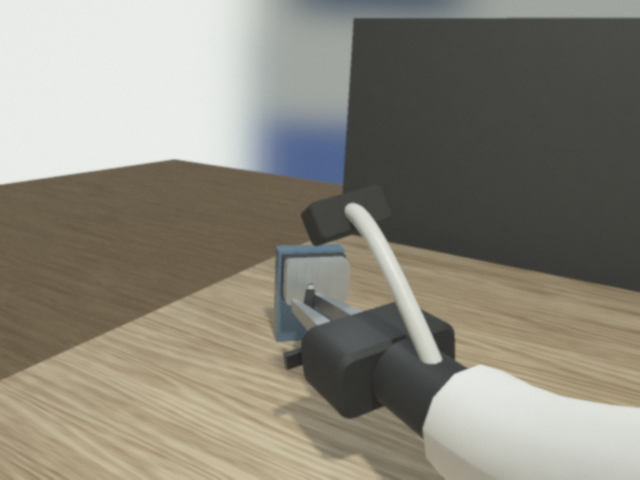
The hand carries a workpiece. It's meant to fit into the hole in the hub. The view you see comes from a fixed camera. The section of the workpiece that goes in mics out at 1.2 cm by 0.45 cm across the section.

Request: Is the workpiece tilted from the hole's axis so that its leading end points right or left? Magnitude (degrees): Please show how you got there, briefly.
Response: Leading end at (311, 289)
30 mm back along its center line: (309, 303)
If it were straight, that would be at (318, 301)
The difference has a component of 9.1 px left
At about 0.97 px/mm, that's 9.1 / 0.97 = 9.4 mm
Its rear end leans asin(9.4 / 30) = 18° that way, so its leading end points right
So: right, 18°
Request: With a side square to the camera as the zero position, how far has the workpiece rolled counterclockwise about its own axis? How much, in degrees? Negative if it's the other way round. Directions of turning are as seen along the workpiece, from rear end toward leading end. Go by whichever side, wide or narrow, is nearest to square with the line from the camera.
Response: 12
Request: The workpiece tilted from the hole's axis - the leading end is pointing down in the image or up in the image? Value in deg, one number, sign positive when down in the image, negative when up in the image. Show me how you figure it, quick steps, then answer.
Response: Leading end at (311, 289)
30 mm back along its center line: (309, 303)
If it were straight, that would be at (318, 301)
The difference has a component of 2.0 px down in the image
At about 0.92 px/mm, that's 2.0 / 0.92 = 2.2 mm
Its rear end leans asin(2.2 / 30) = 4° that way, so its leading end points up in the image
So: -4
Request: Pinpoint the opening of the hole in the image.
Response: (310, 289)
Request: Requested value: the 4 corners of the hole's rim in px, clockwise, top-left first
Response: (308, 283), (313, 283), (312, 294), (308, 294)
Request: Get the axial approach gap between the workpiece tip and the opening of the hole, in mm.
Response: 3.6 mm
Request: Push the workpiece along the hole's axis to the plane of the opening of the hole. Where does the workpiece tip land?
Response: (310, 288)
